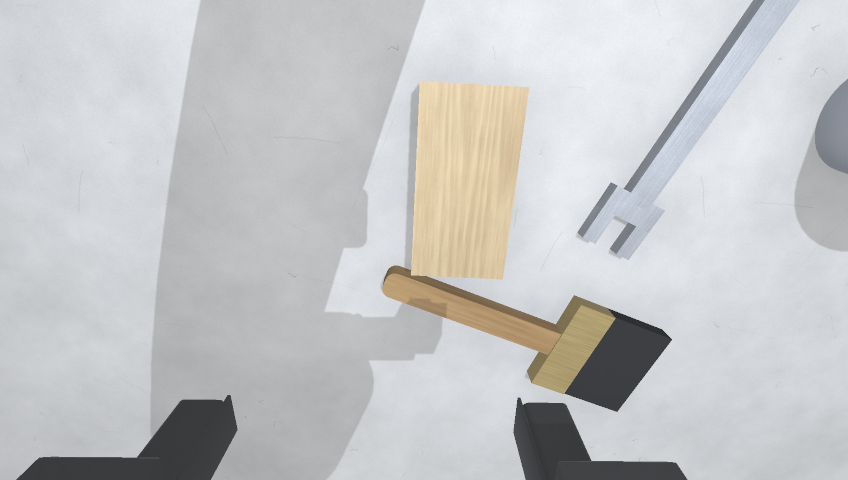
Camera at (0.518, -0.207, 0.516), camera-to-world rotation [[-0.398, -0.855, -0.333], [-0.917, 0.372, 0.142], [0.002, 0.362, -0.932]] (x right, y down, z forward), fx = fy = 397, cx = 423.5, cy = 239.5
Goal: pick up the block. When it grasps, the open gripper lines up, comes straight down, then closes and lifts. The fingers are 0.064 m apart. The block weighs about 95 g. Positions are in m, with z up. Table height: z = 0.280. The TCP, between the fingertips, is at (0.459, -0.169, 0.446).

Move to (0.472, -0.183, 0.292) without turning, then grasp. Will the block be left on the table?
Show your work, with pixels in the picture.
Open fingertips: (361, 182) and (472, 183)
Their height above the table: 0.012 m
Way in: a finger hits the block at (476, 199).
Answer: Yes.

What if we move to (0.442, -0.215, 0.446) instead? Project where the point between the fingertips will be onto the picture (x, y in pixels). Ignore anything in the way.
(591, 401)

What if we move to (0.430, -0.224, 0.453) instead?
(661, 455)

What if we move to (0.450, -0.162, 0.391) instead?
(384, 322)

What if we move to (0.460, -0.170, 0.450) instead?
(377, 421)
